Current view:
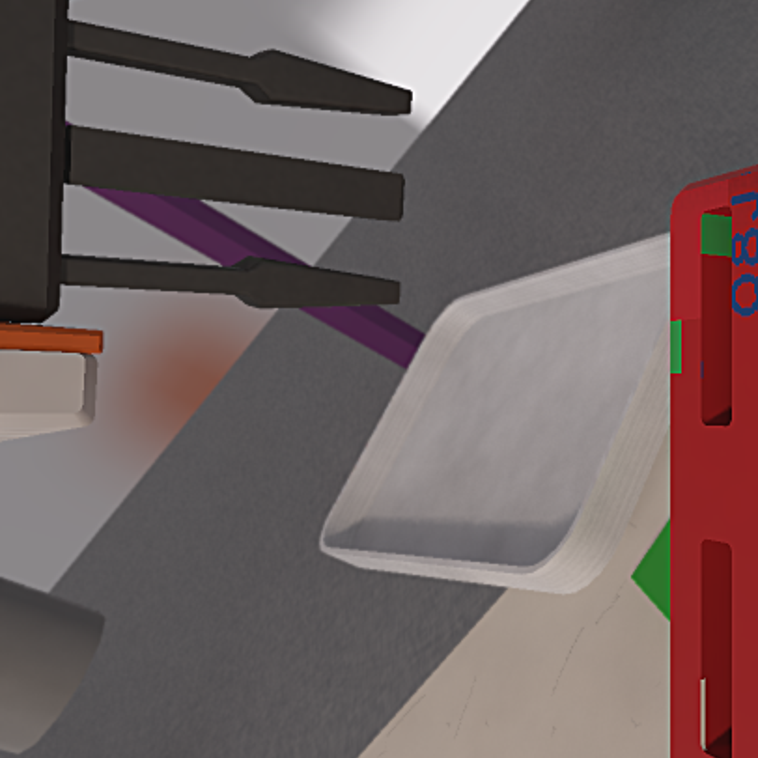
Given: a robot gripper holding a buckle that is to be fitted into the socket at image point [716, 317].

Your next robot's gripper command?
Tilt the buckle's back end 6° further from the camera, pivoting on its tip. Roll it 8° anticlockwise, as seen from its back end. Move the buckle 9 mm toward the bottom of the picture and 14 mm nearer to the camera. Then guide it straight in.
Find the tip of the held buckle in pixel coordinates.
(394, 197)
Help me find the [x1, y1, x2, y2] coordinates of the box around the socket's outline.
[700, 204, 731, 426]
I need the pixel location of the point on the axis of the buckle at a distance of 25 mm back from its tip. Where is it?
(84, 157)
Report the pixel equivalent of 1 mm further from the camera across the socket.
5.2
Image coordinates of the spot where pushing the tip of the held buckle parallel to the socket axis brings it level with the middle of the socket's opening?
(658, 227)
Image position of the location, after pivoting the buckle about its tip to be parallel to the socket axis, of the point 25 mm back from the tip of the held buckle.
(79, 162)
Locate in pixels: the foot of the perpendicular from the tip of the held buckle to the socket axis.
(437, 302)
